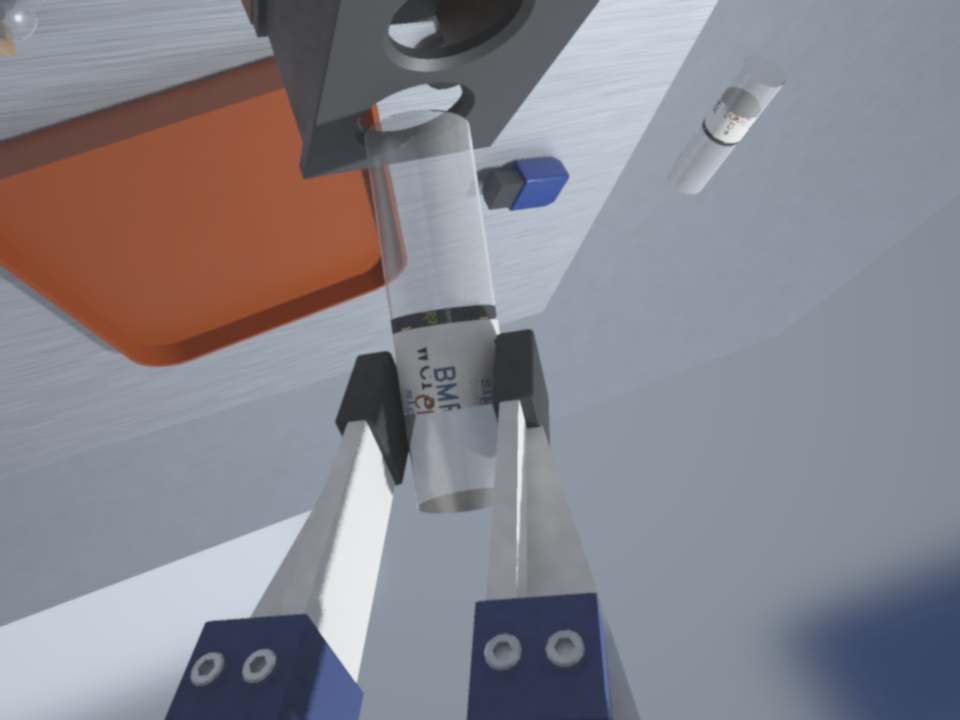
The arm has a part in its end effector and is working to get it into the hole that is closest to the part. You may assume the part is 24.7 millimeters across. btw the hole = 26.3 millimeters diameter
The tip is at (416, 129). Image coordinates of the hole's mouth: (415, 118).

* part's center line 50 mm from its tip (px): (446, 339)
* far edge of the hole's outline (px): (422, 139)
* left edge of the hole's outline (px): (362, 136)
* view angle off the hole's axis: 66°
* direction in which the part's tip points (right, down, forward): [-0.14, -0.99, 0.01]
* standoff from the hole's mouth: 2.2 mm
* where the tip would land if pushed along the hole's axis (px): (413, 120)
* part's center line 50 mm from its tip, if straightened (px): (483, 330)

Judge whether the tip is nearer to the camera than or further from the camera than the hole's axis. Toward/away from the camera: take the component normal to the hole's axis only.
further

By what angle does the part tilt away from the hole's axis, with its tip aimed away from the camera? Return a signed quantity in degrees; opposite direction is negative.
-2

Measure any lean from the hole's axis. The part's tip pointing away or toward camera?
toward
